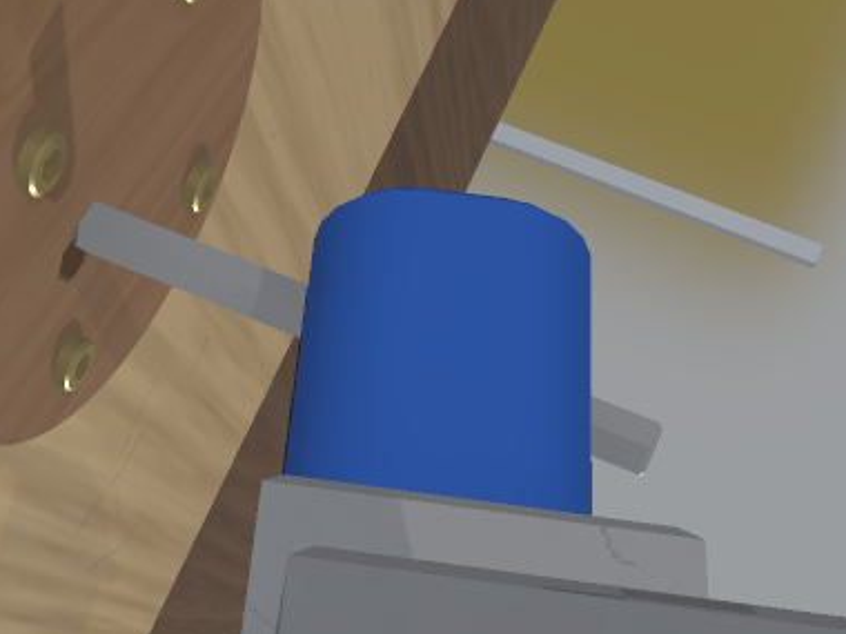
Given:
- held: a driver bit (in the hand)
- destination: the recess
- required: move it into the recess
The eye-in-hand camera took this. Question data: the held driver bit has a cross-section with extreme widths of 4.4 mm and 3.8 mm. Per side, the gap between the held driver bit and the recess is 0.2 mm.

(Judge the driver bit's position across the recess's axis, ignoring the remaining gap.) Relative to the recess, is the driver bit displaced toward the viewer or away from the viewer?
Toward the viewer

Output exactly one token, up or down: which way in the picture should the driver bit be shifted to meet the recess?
down

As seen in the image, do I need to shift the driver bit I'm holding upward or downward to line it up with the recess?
downward

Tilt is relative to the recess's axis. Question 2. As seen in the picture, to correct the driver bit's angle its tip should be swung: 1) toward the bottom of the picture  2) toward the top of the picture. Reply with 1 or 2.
2

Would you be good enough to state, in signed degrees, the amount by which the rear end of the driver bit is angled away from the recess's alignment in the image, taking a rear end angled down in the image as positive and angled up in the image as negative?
-2°

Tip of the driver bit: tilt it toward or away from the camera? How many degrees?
Toward, 3°

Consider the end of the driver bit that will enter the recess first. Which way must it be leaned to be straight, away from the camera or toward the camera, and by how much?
Toward the camera, 3°

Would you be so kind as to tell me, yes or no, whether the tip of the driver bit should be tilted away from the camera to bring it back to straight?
No
